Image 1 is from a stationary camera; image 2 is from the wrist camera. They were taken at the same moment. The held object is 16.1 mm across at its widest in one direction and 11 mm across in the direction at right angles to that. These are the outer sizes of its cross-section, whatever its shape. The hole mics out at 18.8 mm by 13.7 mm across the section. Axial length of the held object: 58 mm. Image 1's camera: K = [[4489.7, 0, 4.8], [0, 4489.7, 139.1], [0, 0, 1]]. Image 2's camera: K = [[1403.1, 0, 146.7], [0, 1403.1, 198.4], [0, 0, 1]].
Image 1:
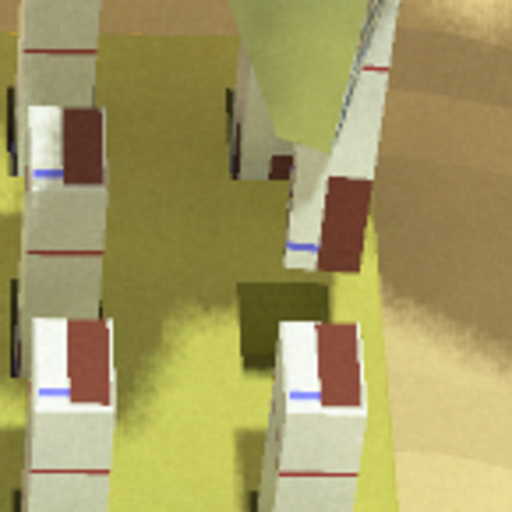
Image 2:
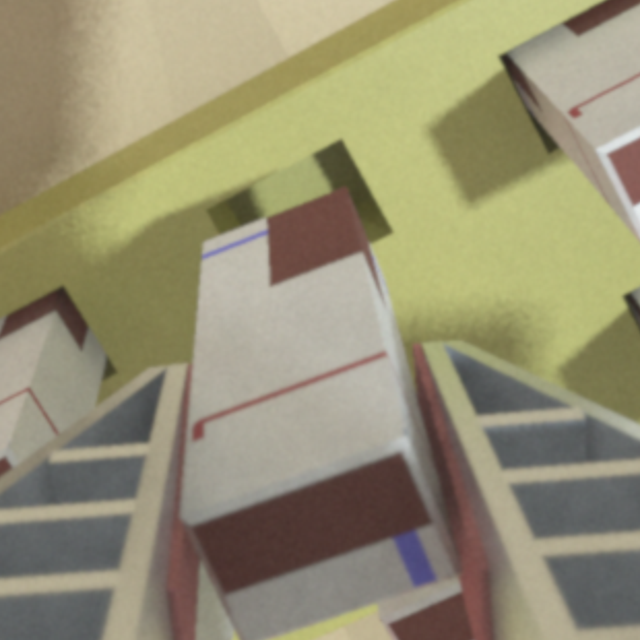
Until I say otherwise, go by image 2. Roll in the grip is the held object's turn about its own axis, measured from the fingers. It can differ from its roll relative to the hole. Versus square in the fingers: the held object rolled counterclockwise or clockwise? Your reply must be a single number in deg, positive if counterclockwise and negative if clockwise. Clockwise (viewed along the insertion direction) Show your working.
Across its tip, its midline runs from (228, 283) to (359, 232)
Square in the fingers, that would run from (223, 264) to (364, 251)
So it's rolled about 17° counterclockwise
Answer: 17
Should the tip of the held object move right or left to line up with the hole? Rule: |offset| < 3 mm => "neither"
neither
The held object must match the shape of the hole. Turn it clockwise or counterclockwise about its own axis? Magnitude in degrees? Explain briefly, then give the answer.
Across its tip, its midline runs from (228, 283) to (359, 232)
Matched to the hole, that would run from (232, 289) to (356, 226)
So it's rolled about 6° clockwise
Answer: counterclockwise, 6°
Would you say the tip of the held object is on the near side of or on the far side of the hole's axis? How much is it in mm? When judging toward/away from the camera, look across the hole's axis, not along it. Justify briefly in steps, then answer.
Image 2: tip at (293, 258), hole at (299, 221)
Image 1: tip at (324, 231), hole at (285, 331)
Let g be the gap along the axis, d the offset away from image 2's camera, and s the offset to the right in image 2
s ≈ -1.1 mm
In image 2 it looks 3.8 mm out along the axis: 0.31 g + 0.95 d + 0.01 s = 3.8
In image 1 it looks 15.1 mm out along the axis: 0.64 g + 0.18 d - 0.75 s = 15.1
Solving: g = 23.3 mm, d = -3.6 mm
Answer: near side, 3.6 mm
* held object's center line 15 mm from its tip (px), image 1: (333, 163)
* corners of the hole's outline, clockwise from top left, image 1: (236, 282), (327, 283), (334, 381), (242, 380)
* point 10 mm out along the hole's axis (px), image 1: (290, 288)
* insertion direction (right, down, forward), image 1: [-0.03, 0.66, 0.75]
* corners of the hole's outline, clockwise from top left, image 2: (205, 210), (341, 138), (394, 232), (259, 301)
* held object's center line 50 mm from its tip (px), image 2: (316, 488)
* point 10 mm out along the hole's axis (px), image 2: (302, 247)
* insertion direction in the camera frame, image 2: [0.07, -0.29, 0.95]
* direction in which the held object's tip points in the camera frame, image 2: [0.07, -0.29, 0.95]
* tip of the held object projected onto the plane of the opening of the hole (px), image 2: (287, 194)
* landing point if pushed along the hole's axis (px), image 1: (310, 333)
